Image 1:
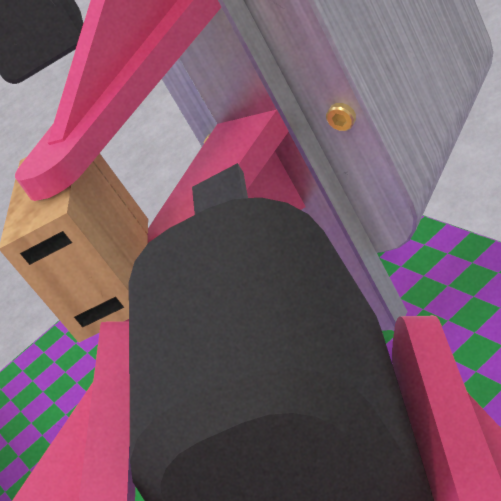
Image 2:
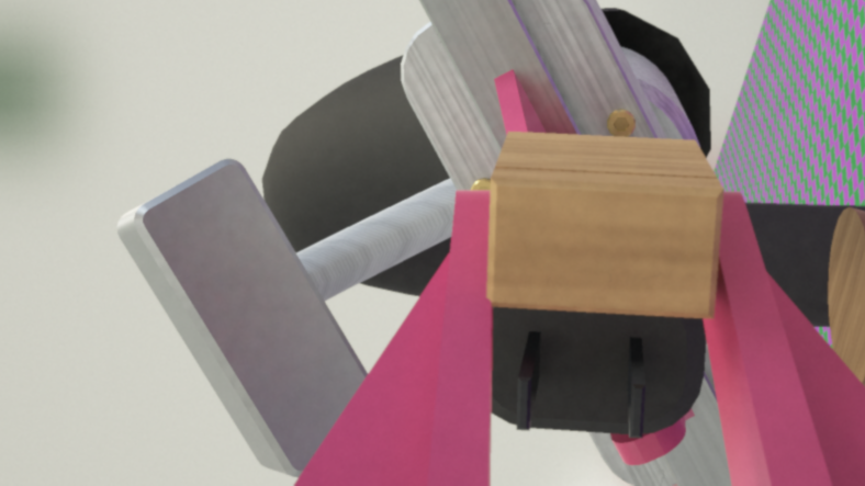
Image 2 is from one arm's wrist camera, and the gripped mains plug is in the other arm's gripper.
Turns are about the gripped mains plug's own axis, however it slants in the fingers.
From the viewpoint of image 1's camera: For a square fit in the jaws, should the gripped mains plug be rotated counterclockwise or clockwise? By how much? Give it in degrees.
Clockwise, 29.5°

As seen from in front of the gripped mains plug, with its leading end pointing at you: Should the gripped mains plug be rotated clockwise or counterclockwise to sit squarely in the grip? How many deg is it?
Counterclockwise, 29.5°

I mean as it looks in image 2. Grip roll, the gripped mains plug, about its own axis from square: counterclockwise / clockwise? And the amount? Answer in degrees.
Clockwise, 29.5°
